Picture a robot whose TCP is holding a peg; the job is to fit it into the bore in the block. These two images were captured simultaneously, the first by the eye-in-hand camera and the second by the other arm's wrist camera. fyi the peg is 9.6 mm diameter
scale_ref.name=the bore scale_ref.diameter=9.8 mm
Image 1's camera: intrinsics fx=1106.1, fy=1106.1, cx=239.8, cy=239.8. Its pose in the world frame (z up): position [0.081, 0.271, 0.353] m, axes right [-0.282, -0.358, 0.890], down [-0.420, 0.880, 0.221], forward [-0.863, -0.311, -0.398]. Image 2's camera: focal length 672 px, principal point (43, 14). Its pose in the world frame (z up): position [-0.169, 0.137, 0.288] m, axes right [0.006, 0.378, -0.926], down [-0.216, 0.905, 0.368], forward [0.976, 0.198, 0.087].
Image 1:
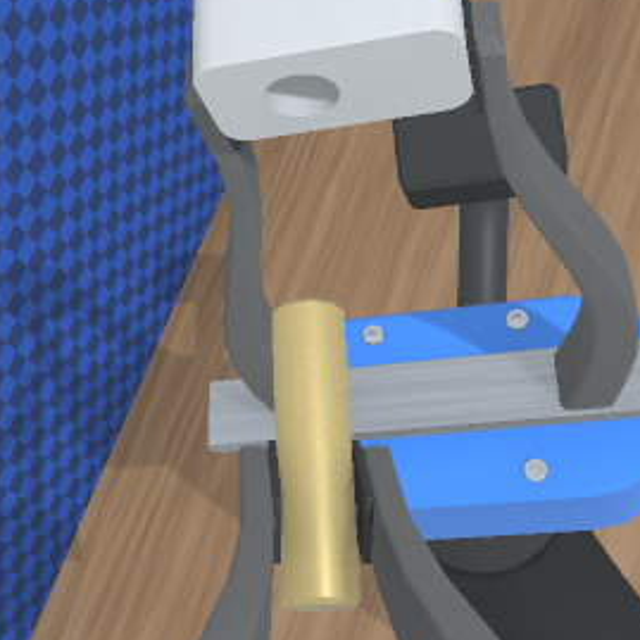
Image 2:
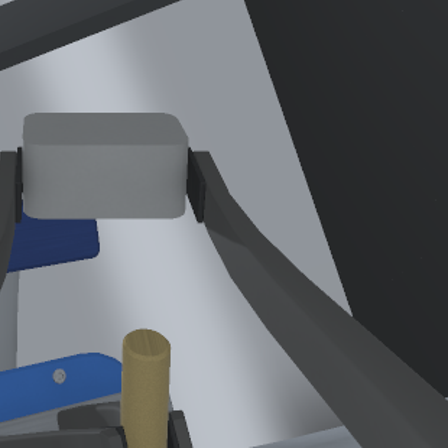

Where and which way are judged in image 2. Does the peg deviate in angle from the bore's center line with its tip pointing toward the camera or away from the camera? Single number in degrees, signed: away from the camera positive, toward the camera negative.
1
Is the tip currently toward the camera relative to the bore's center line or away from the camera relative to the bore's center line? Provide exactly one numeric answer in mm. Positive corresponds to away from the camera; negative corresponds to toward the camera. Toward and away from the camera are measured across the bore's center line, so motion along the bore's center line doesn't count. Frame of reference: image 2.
-15
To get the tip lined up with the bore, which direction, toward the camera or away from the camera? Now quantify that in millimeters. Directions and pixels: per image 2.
Away, 15 mm
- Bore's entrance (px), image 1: (301, 96)
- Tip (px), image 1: (307, 309)
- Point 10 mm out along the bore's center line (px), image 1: (304, 164)
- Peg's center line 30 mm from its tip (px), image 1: (317, 540)
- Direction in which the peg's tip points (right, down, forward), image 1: [-0.02, -0.91, 0.41]
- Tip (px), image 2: (146, 342)
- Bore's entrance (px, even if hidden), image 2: (121, 198)
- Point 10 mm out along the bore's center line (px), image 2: (120, 240)
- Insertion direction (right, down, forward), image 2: [0.00, -0.98, -0.20]
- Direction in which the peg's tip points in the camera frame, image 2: [0.00, -0.98, -0.18]
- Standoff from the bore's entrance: 23 mm
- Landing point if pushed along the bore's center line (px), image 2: (150, 237)
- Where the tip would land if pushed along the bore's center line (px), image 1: (301, 159)
